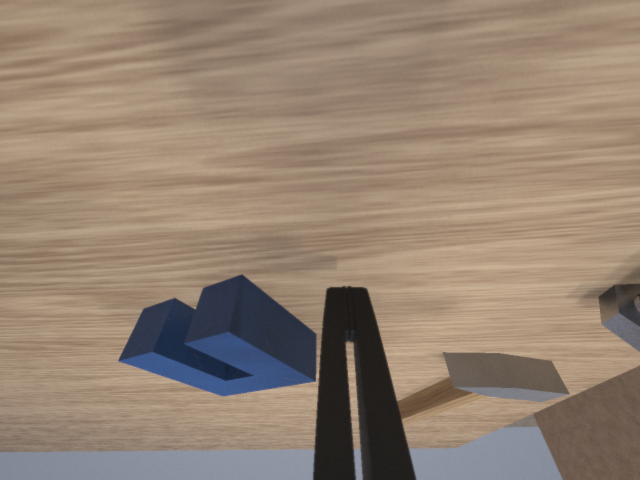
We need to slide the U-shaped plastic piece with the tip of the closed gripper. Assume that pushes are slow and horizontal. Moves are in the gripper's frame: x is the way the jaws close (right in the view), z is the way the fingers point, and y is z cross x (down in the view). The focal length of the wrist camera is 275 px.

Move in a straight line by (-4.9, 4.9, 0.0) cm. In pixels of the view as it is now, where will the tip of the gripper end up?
(252, 340)

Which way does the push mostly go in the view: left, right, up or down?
left

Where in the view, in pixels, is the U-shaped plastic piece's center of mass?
(234, 347)

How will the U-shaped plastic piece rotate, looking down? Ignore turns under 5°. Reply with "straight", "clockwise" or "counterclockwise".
straight

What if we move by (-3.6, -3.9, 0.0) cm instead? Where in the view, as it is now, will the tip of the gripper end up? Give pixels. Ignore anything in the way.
(242, 226)

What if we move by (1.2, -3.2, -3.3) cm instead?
(405, 335)
